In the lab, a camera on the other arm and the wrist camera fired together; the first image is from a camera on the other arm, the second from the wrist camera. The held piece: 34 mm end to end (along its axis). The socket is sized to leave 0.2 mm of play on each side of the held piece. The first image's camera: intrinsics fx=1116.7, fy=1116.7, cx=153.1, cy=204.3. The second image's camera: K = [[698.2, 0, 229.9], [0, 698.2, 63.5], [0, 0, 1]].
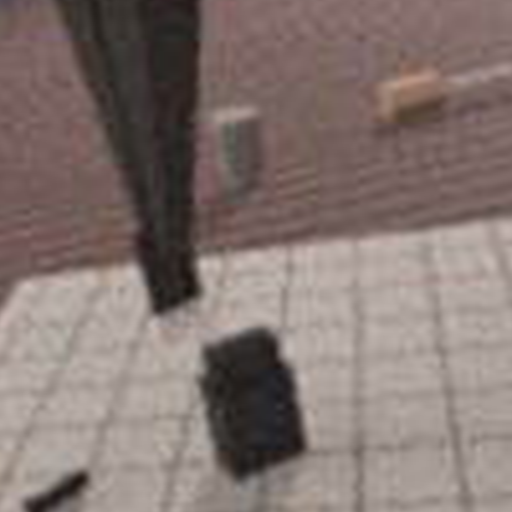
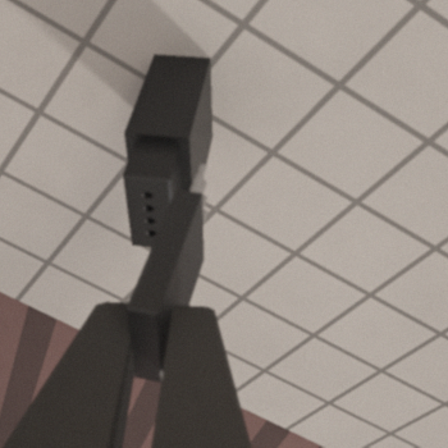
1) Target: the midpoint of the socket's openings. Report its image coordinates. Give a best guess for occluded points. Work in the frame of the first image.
[238, 340]

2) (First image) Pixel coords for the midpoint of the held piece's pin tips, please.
[185, 332]

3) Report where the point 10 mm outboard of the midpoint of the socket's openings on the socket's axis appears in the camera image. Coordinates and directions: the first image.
[232, 307]

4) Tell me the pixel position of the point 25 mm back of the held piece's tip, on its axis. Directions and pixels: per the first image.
[165, 255]

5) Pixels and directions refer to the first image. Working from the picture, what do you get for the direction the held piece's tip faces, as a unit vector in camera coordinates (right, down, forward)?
[0.23, 0.88, 0.42]

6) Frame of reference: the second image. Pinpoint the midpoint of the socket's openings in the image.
[149, 215]

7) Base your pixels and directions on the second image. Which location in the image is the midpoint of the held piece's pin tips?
[203, 189]

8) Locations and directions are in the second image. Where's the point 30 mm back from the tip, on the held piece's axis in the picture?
[153, 325]

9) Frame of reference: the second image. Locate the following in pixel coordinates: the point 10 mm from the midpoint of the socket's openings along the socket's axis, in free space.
[137, 256]

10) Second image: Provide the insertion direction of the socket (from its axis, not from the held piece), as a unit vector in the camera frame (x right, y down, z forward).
[0.13, -0.57, 0.81]

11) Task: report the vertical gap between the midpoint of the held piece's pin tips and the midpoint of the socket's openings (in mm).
2.3 mm

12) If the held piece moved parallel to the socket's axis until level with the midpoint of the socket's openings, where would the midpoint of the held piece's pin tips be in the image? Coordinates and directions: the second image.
[205, 180]

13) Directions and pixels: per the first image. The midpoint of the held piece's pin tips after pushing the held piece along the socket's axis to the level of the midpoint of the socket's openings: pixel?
[187, 340]

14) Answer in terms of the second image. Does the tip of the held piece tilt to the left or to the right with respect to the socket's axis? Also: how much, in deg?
right, 5.6 degrees

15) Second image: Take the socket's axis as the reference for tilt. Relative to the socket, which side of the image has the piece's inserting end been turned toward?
Right

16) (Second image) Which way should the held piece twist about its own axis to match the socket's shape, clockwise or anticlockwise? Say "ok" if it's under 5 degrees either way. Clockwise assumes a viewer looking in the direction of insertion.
ok

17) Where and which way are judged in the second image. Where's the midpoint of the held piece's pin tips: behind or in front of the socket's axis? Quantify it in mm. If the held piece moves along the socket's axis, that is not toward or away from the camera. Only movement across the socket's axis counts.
in front, 12.8 mm

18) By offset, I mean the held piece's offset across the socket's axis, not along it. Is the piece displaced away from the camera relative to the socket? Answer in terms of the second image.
No

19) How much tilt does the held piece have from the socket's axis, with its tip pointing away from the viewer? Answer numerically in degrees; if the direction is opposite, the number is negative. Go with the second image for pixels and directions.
+3.3

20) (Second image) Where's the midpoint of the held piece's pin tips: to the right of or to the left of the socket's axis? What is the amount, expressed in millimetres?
right, 8.5 mm

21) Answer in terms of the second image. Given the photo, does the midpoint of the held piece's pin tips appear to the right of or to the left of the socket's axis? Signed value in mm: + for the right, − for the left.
+8.5

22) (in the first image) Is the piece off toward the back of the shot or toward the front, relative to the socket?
Toward the back

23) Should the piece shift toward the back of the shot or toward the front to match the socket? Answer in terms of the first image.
Toward the front
